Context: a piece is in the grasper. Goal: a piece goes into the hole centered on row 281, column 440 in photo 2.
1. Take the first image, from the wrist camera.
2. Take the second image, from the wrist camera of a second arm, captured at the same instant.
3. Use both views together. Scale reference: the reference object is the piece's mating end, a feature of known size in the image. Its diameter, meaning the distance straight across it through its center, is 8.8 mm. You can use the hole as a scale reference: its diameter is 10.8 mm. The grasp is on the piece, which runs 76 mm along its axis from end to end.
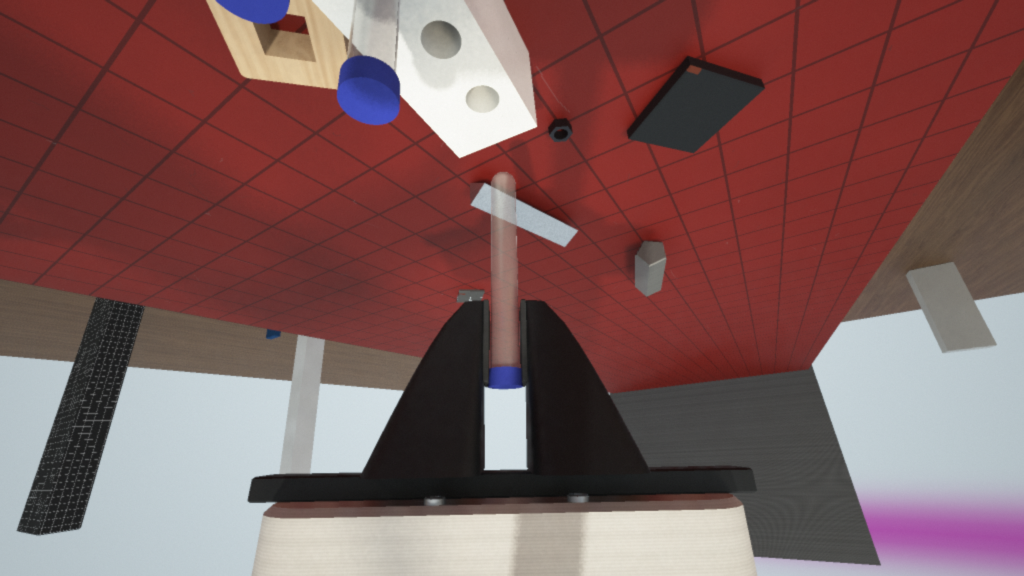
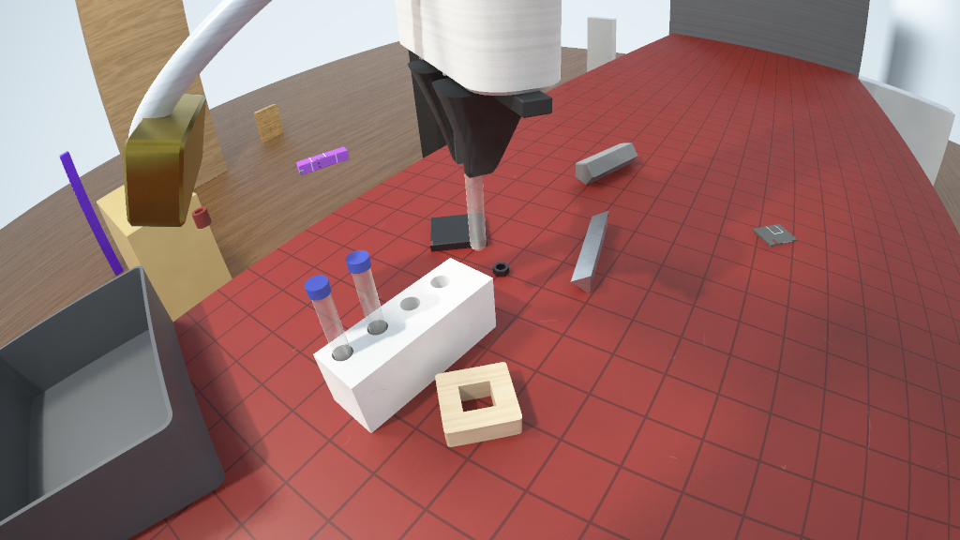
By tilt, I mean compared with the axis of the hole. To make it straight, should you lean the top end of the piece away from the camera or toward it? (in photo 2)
away
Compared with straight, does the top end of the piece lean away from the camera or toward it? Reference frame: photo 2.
toward
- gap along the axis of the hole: 9 mm
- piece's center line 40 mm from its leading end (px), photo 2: (474, 185)
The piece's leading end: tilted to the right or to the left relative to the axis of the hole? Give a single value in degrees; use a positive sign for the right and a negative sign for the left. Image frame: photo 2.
-1
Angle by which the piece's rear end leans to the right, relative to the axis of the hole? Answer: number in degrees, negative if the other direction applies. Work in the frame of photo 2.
1
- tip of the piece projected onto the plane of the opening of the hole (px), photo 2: (479, 262)
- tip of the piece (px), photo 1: (503, 174)
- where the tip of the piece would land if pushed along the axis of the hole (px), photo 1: (501, 154)
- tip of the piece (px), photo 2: (478, 249)
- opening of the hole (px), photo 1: (482, 99)
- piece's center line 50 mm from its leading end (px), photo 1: (504, 303)
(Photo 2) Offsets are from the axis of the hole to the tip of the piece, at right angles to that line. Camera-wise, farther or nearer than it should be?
Farther
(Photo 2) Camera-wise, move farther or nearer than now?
Nearer
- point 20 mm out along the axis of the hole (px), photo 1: (485, 150)
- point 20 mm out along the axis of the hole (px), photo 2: (435, 251)
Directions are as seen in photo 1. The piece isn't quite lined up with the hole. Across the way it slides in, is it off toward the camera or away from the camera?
away
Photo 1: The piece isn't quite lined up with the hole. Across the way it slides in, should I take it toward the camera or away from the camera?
toward
